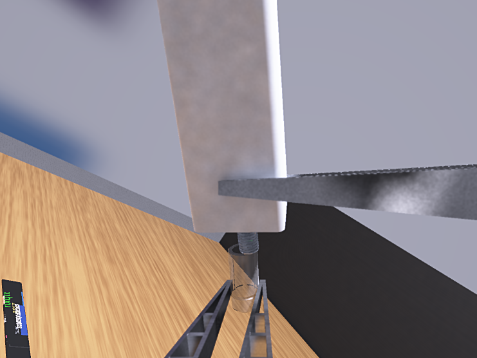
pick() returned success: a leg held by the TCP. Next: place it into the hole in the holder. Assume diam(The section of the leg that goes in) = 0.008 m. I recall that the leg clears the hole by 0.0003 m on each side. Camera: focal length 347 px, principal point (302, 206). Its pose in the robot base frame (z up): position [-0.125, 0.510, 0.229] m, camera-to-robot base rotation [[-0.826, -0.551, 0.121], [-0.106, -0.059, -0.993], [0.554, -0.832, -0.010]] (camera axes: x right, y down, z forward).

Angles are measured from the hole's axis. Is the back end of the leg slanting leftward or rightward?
It slants leftward.
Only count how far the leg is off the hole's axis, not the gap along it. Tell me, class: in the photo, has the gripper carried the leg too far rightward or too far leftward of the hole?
It has carried it too far rightward.
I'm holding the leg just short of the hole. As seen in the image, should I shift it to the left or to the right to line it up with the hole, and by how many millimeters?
To the left, 2.6 mm
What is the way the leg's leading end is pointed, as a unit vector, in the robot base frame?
[-0.43, -0.54, -0.73]
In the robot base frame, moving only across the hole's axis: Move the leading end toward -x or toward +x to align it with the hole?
+x
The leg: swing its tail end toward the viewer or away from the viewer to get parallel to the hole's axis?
Away
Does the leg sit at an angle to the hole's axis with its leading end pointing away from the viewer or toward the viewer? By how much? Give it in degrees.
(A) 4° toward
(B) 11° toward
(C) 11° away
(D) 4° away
C
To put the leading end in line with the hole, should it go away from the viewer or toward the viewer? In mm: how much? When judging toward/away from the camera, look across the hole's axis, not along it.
Away, 3.6 mm
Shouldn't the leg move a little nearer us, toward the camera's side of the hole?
No
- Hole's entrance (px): (242, 248)
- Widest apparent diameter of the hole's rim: 21 px
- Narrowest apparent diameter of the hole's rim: 9 px
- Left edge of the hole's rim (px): (232, 249)
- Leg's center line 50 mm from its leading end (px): (236, 126)
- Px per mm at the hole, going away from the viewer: 1.0
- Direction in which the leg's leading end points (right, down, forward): [0.01, 0.87, 0.49]
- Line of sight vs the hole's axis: 66°
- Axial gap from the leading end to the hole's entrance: 1.3 mm
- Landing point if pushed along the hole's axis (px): (249, 251)
